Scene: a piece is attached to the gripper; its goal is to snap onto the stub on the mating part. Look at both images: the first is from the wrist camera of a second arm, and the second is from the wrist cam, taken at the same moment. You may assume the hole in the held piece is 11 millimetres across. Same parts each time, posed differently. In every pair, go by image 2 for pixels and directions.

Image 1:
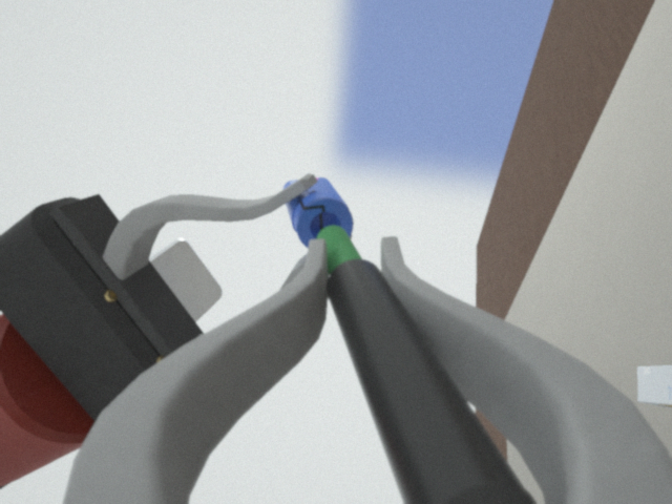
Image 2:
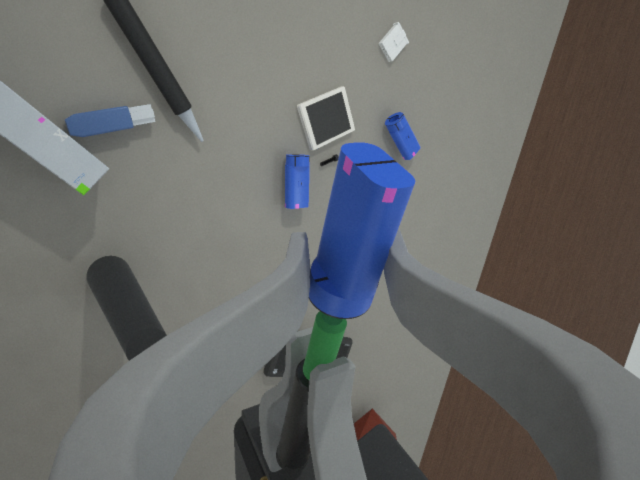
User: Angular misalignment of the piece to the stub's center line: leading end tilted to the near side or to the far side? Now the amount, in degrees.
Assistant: 0°
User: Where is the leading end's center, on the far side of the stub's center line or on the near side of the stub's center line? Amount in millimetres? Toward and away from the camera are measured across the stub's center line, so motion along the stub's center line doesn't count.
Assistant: 0 mm
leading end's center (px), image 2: (339, 293)
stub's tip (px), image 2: (332, 317)
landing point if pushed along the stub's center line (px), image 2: (332, 317)

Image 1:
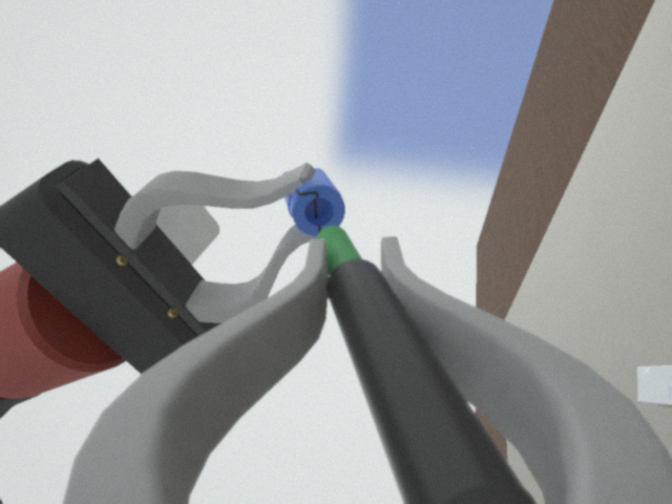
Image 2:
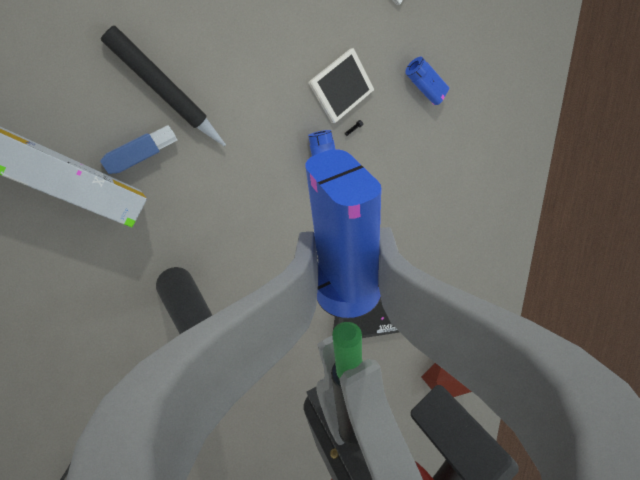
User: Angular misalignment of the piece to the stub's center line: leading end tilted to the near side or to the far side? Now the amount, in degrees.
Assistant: 0°
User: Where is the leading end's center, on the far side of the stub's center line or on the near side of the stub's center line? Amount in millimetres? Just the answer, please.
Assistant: 1 mm to the far side
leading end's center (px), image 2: (348, 291)
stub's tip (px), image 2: (346, 332)
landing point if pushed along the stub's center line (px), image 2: (350, 330)
